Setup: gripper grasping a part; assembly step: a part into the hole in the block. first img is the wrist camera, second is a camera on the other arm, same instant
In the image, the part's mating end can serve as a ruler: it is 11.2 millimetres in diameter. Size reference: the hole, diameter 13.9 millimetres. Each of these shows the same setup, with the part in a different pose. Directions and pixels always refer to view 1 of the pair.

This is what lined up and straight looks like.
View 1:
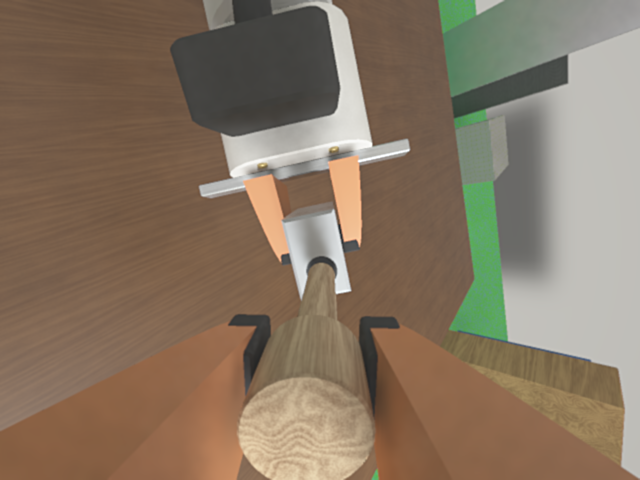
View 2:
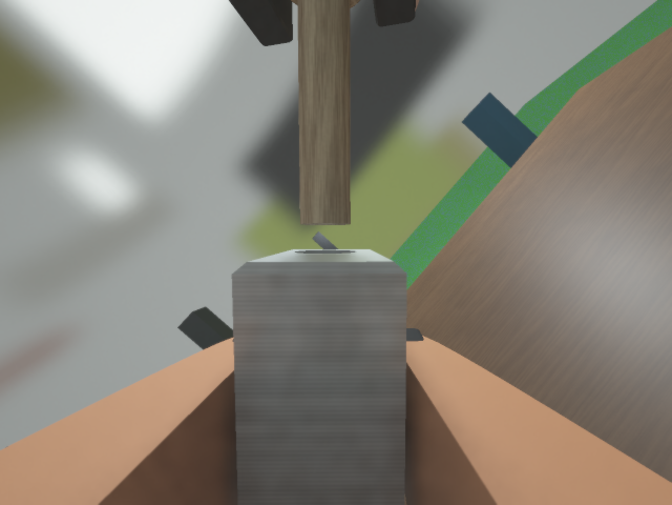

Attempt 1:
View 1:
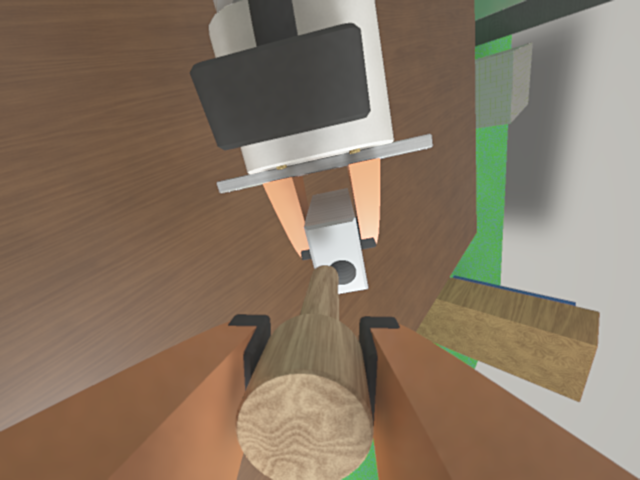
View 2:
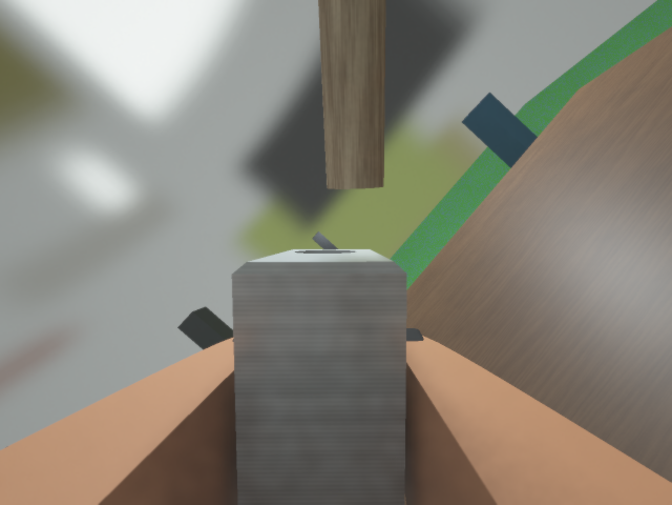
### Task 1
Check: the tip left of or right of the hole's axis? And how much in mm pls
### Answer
left, 7.6 mm
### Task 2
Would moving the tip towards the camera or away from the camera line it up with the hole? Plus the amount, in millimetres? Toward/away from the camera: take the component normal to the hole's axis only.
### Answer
away, 5.5 mm
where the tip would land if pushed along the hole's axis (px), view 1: [325, 262]

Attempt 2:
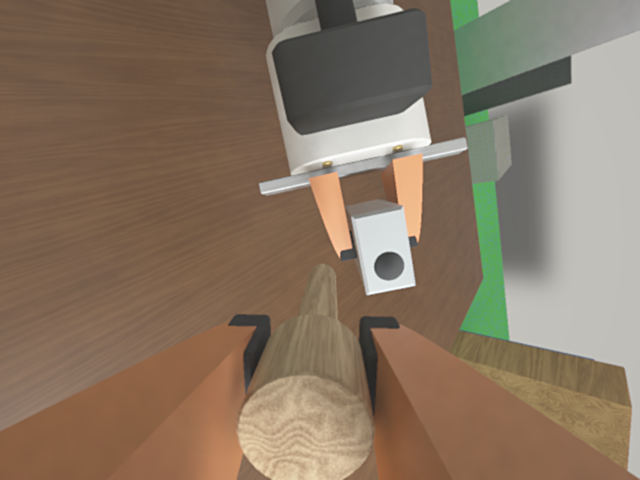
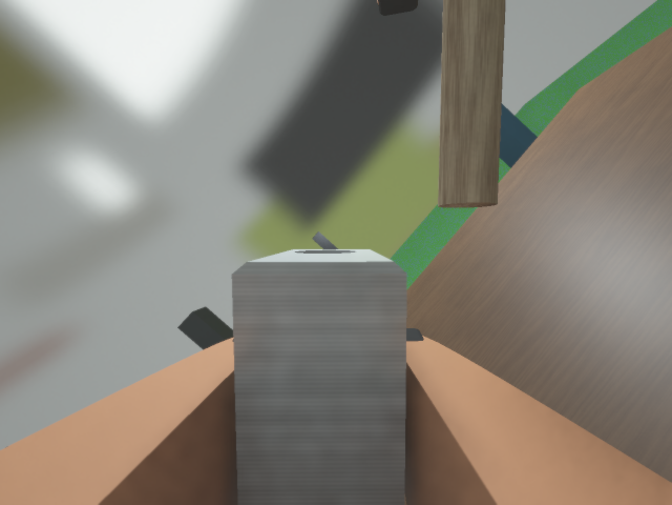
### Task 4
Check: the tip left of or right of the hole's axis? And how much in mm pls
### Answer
left, 28.9 mm
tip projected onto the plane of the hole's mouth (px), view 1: [323, 269]

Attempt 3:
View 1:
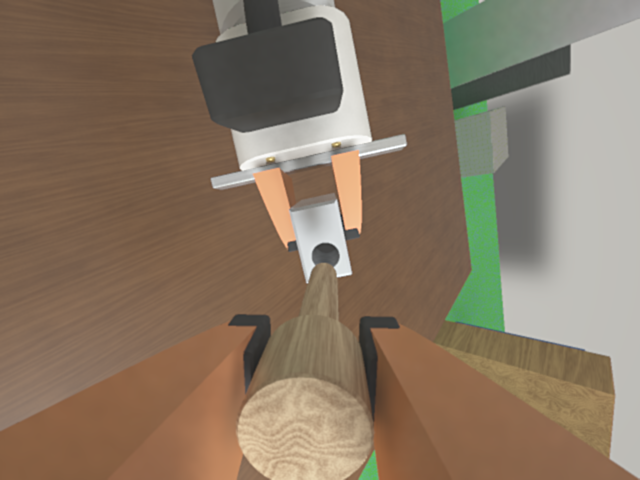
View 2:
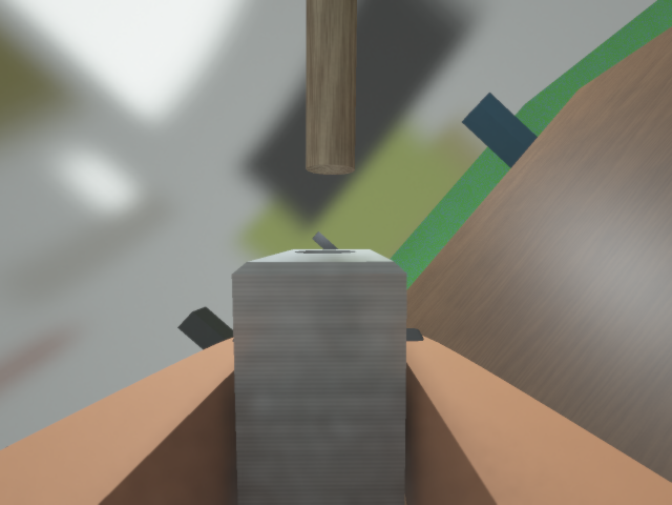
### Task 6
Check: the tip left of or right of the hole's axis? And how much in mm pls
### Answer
left, 0.4 mm
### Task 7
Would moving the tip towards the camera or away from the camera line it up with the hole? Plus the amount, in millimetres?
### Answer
towards, 2.9 mm
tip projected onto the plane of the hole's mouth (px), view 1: [324, 261]

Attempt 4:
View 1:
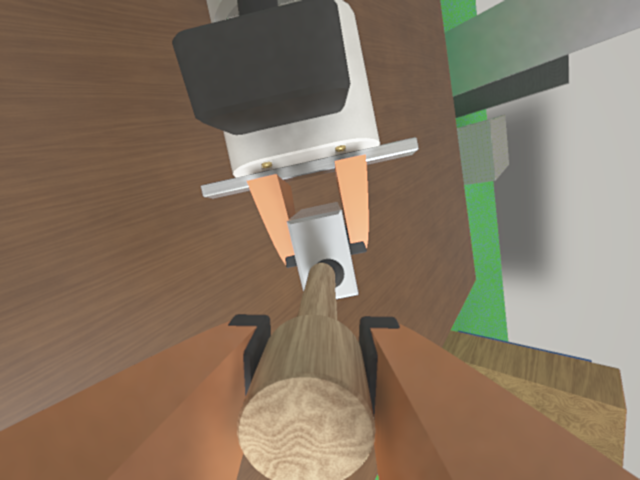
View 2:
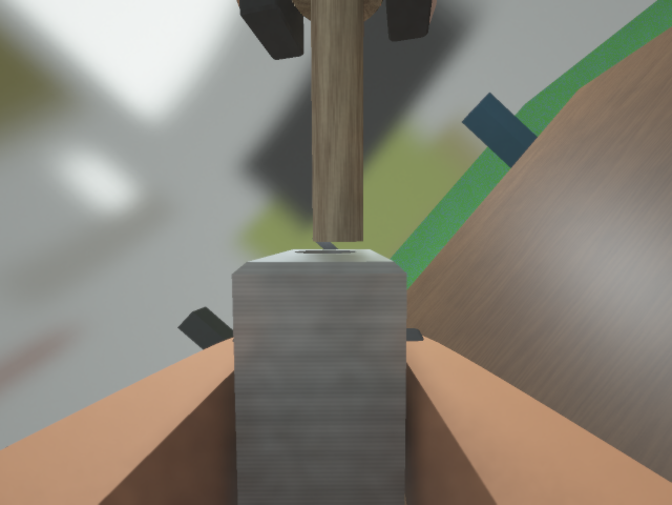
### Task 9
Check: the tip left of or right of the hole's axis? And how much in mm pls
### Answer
left, 2.9 mm
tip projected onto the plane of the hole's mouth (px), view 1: [321, 274]

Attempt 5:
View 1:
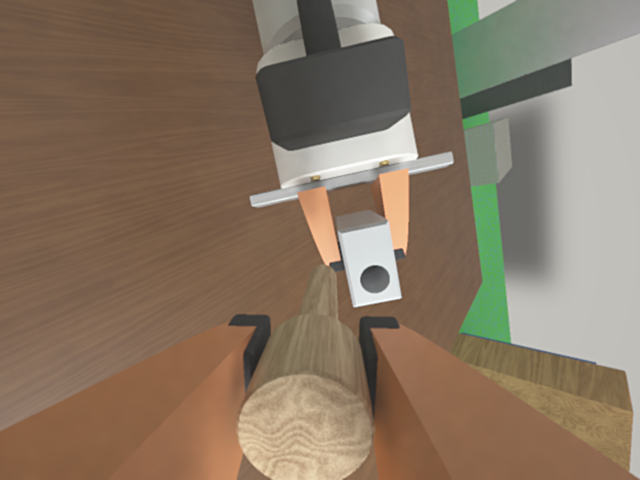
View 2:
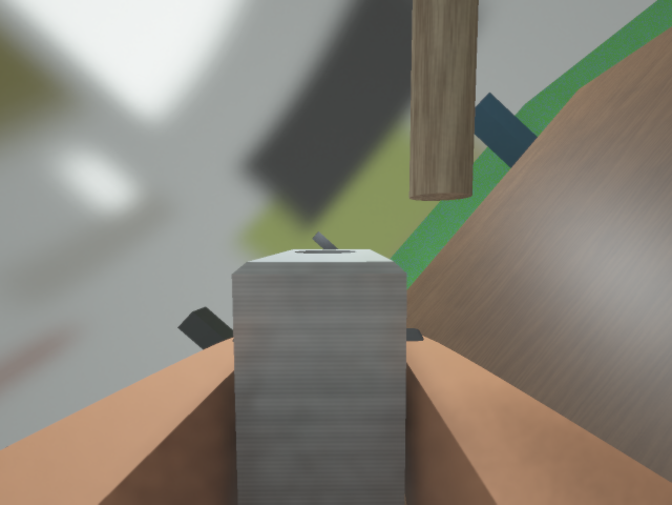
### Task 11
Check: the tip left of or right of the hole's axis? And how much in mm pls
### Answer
left, 22.1 mm
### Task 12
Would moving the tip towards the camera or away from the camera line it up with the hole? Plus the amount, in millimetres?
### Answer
away, 9.6 mm
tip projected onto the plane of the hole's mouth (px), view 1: [323, 269]
